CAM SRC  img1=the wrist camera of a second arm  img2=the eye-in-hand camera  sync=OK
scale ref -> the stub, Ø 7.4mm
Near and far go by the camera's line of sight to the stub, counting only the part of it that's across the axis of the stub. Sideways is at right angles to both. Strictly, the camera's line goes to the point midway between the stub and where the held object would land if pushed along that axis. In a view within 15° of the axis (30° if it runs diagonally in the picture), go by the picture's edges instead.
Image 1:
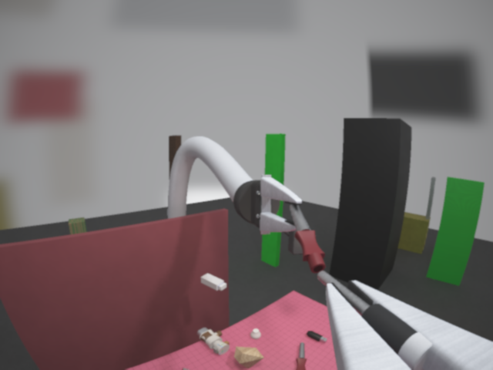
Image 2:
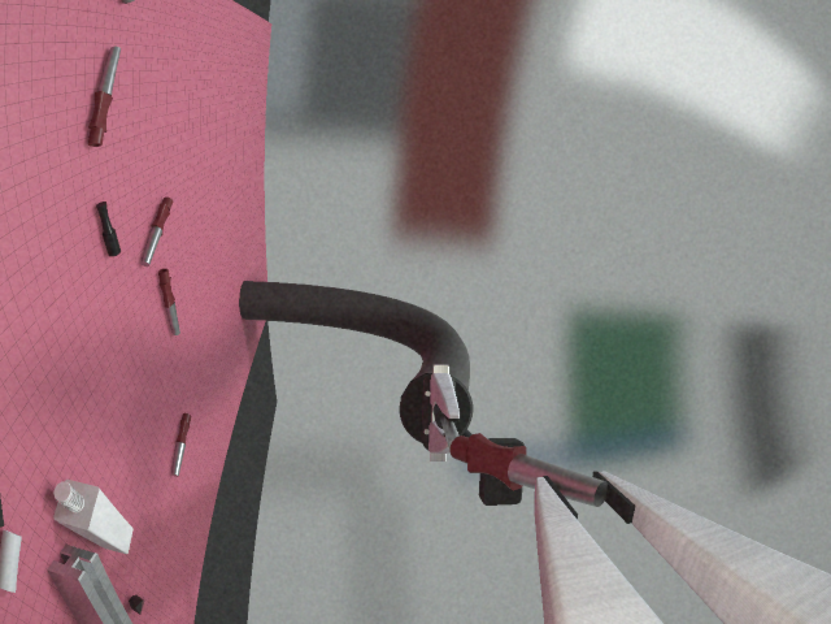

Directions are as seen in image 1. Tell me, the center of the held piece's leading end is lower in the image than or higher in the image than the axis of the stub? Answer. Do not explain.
higher
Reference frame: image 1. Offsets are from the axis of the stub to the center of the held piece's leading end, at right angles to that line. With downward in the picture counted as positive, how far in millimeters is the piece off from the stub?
-2.3 mm
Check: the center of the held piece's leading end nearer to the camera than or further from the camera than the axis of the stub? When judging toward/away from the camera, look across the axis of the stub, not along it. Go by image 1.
further
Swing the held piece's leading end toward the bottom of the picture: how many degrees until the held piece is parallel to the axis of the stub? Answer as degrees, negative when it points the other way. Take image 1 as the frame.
-24
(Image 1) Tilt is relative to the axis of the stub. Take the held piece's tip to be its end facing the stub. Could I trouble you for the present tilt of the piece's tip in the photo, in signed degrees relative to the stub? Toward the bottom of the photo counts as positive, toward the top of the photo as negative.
+24°
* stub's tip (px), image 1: (321, 275)
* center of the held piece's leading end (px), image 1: (318, 268)
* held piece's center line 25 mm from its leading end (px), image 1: (309, 245)
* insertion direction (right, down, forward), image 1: [0.13, 0.00, -0.99]
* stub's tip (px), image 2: (455, 445)
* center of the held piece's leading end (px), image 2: (459, 447)
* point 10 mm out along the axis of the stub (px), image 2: (457, 451)
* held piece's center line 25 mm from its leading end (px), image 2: (494, 460)
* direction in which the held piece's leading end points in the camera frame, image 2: [-0.53, 0.04, 0.85]
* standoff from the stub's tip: 14.1 mm
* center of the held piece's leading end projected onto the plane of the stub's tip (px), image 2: (456, 439)
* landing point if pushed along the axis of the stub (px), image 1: (326, 274)
